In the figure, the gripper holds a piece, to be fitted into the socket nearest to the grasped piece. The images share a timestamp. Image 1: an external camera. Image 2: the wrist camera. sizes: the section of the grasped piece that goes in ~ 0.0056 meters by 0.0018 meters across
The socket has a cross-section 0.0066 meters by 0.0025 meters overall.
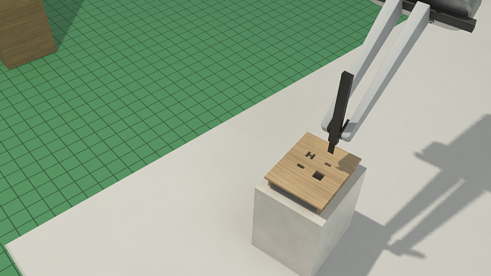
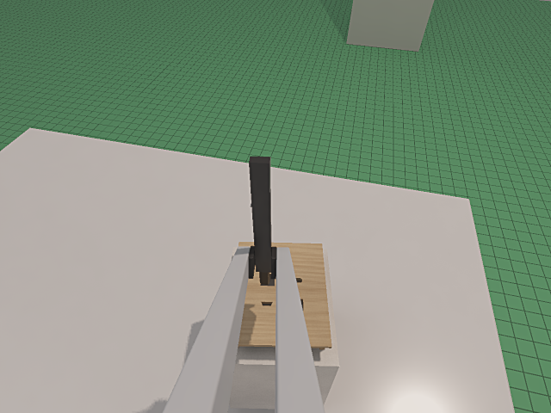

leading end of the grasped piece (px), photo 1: [330, 152]
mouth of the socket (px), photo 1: [327, 164]
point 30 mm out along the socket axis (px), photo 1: [333, 139]
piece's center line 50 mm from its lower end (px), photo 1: [340, 108]
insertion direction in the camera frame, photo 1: [-0.03, 0.71, 0.70]
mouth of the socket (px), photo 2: [266, 303]
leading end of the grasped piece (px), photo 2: [264, 283]
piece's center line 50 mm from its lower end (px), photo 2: [262, 219]
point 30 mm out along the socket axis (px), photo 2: [266, 274]
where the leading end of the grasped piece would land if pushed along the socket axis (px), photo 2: [264, 299]
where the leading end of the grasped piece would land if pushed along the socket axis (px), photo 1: [327, 166]
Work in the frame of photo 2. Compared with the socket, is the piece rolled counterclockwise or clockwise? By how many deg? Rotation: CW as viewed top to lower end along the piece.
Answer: clockwise, 3°
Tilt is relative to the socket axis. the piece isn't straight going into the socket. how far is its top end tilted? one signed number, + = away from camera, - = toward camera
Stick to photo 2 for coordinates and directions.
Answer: +2°
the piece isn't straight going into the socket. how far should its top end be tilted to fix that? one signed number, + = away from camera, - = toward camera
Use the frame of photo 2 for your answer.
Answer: -2°
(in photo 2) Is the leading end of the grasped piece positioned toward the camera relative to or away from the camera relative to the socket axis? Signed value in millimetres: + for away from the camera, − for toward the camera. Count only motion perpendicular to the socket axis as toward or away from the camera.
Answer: +3
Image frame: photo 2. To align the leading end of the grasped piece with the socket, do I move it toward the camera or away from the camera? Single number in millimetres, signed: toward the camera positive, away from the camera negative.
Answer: +3
